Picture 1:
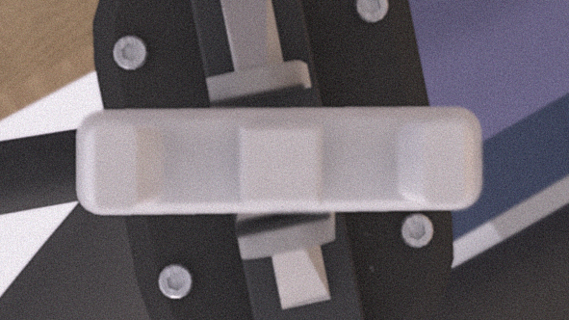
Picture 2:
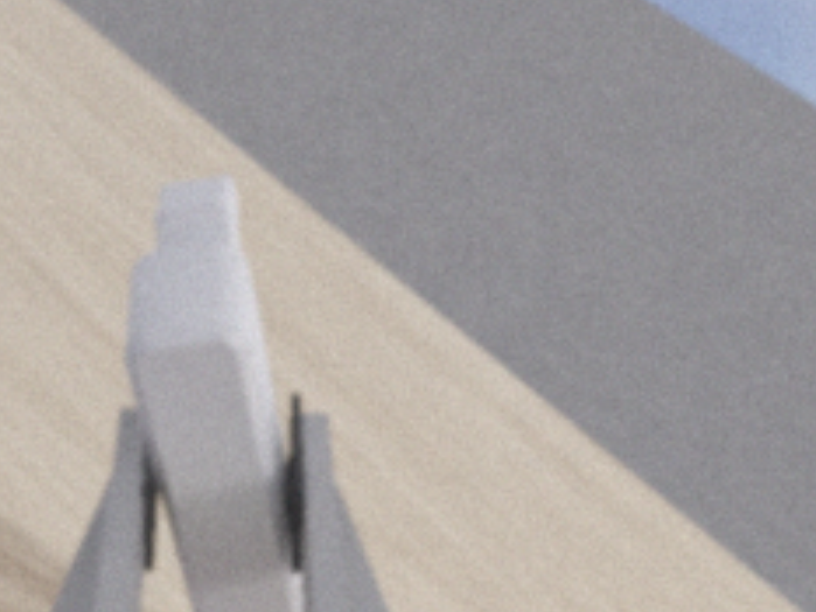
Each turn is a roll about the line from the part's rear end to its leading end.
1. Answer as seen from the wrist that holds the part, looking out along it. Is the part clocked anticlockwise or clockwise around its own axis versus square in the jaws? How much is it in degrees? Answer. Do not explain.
11 deg anticlockwise
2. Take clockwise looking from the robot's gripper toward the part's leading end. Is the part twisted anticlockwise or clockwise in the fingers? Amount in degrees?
11 deg anticlockwise
